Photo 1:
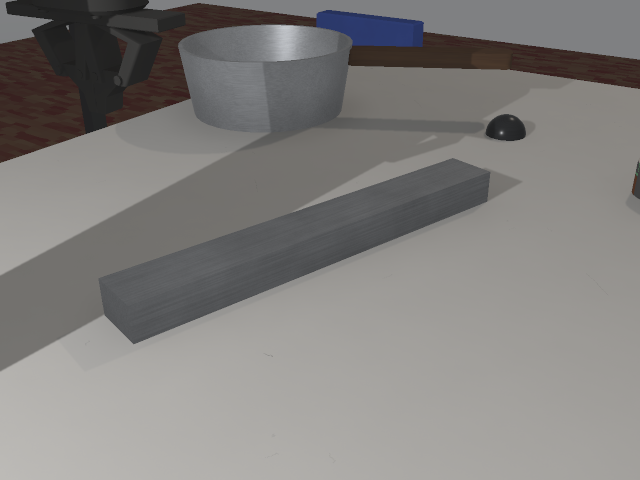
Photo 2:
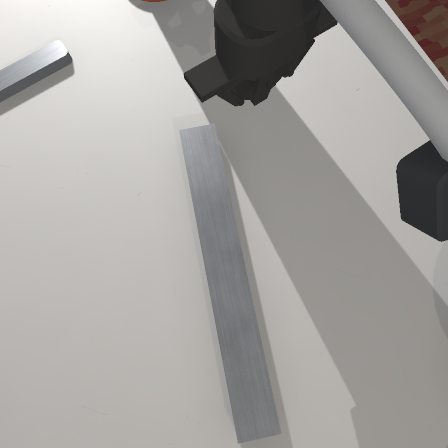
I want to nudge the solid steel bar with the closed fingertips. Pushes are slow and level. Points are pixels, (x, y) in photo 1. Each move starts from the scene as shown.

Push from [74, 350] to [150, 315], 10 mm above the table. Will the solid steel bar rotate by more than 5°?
No.

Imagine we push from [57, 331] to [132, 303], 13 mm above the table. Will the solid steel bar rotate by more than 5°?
No.

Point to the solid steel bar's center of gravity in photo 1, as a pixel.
[322, 234]
